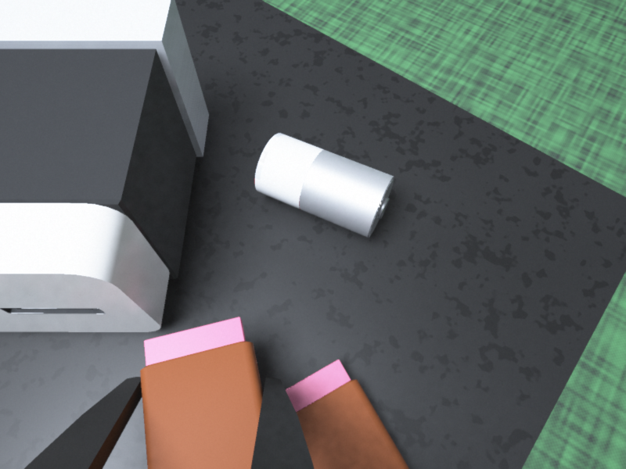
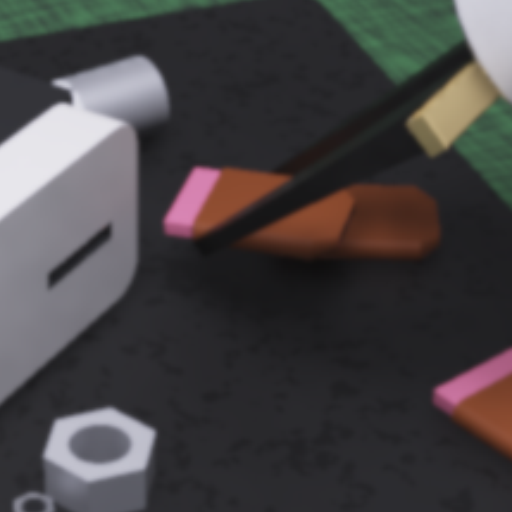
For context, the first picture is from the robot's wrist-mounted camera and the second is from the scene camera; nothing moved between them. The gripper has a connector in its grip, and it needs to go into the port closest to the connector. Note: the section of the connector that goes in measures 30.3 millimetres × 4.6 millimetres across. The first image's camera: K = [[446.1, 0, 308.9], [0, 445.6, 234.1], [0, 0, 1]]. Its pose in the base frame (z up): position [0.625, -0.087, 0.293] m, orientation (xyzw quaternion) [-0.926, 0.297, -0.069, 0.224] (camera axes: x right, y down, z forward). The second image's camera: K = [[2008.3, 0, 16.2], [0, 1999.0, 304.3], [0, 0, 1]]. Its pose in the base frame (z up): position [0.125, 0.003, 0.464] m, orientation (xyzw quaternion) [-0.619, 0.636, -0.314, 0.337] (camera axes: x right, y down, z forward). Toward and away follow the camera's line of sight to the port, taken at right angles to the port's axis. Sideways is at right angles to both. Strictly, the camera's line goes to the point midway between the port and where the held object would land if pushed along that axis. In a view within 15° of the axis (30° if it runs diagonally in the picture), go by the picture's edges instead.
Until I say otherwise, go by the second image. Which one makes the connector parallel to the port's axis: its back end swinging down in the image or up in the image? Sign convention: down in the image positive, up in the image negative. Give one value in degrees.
10
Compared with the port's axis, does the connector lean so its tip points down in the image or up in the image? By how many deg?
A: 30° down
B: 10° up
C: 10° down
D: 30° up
C
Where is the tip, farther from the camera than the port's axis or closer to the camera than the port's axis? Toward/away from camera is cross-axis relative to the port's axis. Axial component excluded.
farther
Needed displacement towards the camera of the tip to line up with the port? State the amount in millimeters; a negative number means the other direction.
37.4
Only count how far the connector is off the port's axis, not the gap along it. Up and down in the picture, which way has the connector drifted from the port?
Up
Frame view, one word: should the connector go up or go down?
down
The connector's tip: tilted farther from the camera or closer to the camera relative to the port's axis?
closer
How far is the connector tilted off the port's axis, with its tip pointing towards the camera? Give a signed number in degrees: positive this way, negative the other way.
11
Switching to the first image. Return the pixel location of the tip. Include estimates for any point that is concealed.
[194, 330]
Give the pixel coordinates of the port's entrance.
[53, 310]
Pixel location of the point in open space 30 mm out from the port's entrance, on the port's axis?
[25, 412]
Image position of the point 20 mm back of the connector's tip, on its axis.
[203, 394]
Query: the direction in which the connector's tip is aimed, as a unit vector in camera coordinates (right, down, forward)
[-0.25, -0.85, 0.46]
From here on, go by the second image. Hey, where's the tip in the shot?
[180, 200]
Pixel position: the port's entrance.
[80, 255]
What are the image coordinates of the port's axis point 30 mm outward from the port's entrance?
[173, 288]
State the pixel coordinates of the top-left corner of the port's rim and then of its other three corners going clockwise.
[47, 274], [110, 222], [111, 237], [48, 289]
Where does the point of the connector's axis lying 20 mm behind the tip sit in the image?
[247, 209]
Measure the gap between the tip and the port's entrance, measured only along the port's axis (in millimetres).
4.9
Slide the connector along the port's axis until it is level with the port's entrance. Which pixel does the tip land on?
[165, 195]
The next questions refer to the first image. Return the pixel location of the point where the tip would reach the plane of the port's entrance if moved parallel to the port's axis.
[196, 315]
